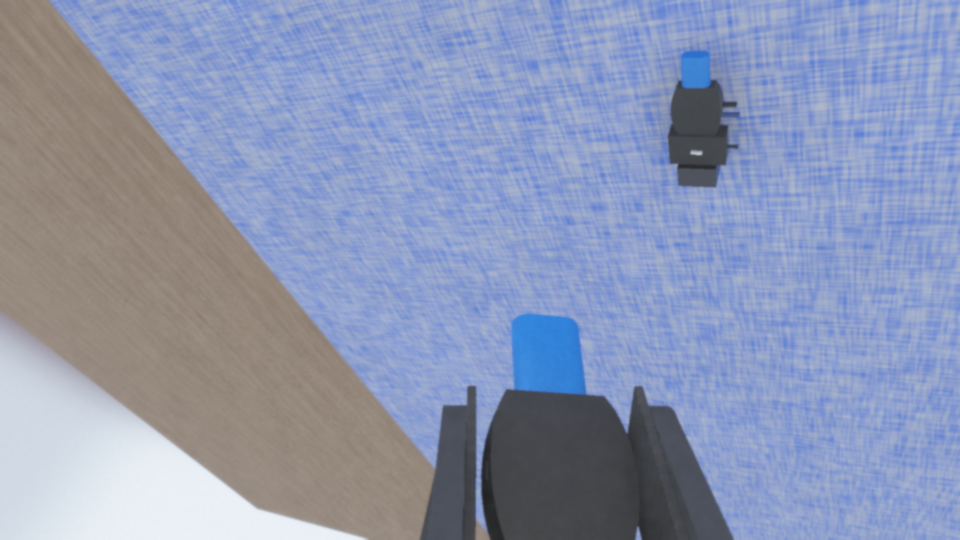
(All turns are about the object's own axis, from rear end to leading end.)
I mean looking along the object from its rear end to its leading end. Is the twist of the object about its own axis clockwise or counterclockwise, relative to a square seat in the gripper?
Clockwise

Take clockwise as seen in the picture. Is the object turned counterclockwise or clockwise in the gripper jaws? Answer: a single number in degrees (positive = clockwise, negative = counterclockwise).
10

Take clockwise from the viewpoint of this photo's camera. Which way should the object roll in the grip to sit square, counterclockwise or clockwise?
Counterclockwise

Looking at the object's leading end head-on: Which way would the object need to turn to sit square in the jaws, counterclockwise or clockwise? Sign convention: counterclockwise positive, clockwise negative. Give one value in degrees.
-10
